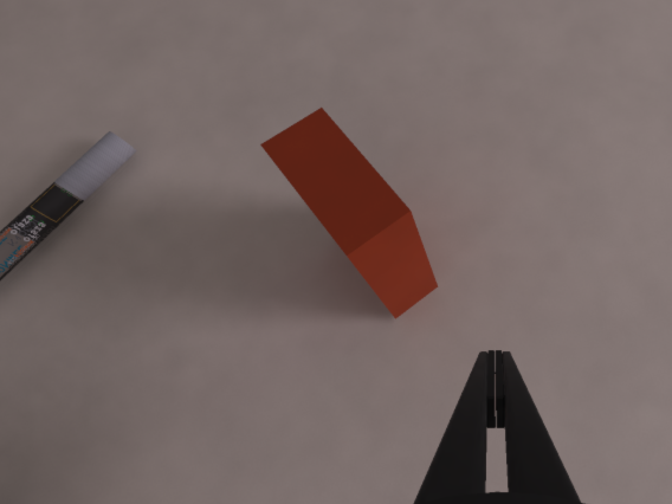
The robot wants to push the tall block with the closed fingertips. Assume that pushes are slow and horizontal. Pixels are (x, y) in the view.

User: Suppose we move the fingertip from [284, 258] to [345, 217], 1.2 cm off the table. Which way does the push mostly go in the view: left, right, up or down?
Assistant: right

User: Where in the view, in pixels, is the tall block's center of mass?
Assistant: [363, 227]

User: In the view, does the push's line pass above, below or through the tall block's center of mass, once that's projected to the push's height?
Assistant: Above it

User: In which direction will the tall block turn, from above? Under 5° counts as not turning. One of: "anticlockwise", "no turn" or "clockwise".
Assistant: clockwise
